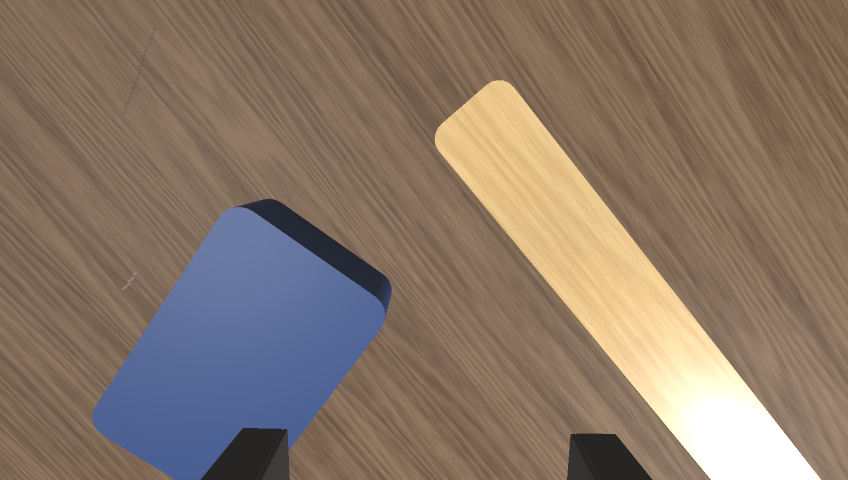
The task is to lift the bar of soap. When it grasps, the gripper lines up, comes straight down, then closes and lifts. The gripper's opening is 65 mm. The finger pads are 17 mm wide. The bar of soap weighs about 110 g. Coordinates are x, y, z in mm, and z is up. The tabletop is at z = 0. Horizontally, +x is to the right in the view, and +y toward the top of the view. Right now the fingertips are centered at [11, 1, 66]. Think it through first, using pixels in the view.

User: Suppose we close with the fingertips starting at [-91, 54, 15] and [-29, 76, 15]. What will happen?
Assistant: Open fingertips: [112, 211] and [298, 142]
Their height above the table: 15 mm
Way in: clear.
Between the pads: nothing. They close 4 mm to the side of it.
Answer: The fingers miss it, and close on air.
